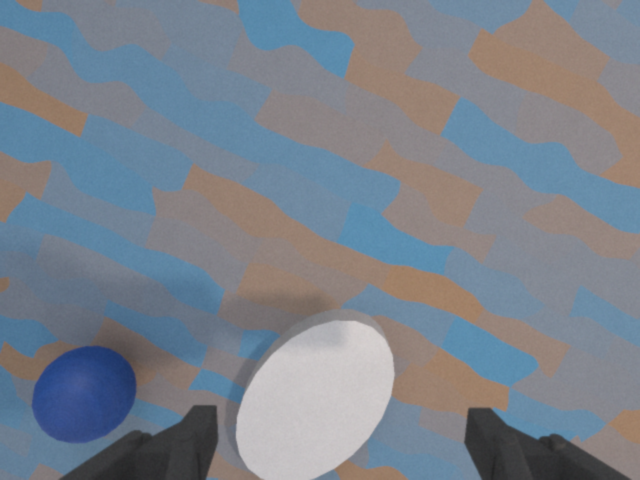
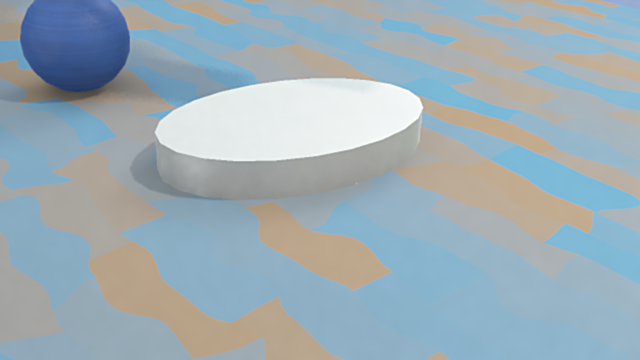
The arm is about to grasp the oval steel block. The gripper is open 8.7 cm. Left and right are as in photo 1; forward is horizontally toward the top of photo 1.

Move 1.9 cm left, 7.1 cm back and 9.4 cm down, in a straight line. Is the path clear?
Yes

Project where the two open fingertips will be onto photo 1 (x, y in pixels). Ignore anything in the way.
[227, 421] and [372, 423]
